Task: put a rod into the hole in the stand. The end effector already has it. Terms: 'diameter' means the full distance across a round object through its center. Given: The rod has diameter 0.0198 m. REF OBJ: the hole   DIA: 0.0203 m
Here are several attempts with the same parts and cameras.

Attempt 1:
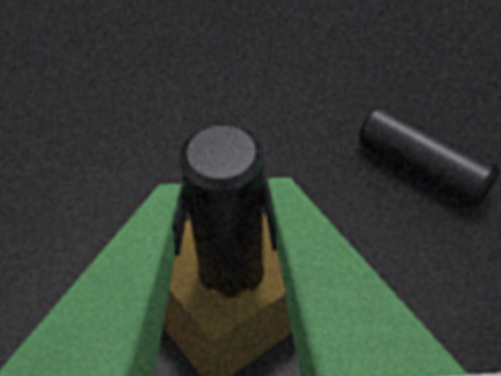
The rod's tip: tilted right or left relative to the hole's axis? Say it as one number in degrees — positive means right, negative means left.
3.9

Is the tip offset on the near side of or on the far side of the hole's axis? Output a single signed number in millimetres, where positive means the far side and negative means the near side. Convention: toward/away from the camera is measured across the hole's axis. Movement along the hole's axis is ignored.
-0.1

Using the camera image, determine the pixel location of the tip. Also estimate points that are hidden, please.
(231, 267)

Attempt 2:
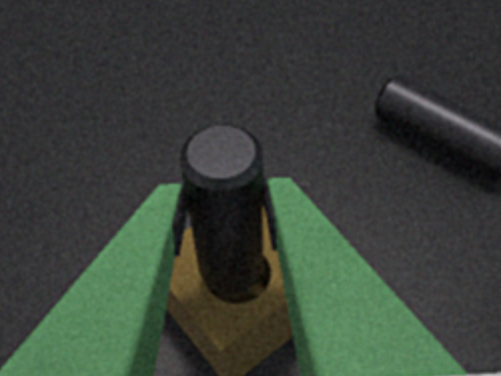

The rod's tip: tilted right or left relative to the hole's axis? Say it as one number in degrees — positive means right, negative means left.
-1.7

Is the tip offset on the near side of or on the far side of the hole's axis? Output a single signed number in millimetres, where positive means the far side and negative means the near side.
1.7

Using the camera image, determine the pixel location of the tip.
(231, 267)

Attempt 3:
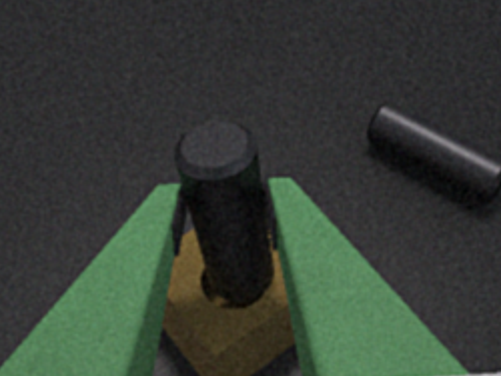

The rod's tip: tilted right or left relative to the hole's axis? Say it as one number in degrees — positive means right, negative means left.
6.7

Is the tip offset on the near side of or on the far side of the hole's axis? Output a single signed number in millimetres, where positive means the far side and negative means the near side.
0.1

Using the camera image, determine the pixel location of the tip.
(242, 277)

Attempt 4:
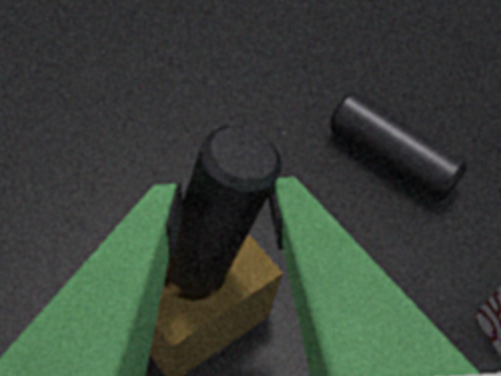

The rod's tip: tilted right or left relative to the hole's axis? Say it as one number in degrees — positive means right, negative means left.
-9.9

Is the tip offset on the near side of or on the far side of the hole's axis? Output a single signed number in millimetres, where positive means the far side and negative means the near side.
0.0

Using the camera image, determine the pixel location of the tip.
(194, 267)

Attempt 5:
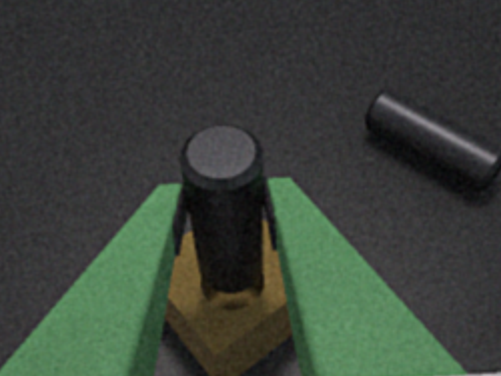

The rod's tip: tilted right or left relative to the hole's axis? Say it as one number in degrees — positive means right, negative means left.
0.0

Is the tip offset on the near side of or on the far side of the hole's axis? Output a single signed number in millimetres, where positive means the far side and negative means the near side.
0.0

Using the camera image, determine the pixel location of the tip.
(231, 267)

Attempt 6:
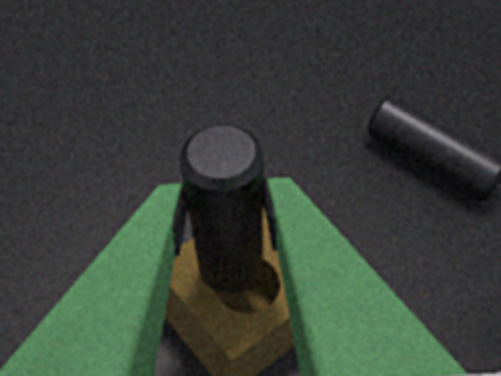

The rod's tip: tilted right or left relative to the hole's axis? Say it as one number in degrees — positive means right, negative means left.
4.3

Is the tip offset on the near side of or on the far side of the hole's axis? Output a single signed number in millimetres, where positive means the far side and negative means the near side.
3.0

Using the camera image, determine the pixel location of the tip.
(231, 267)
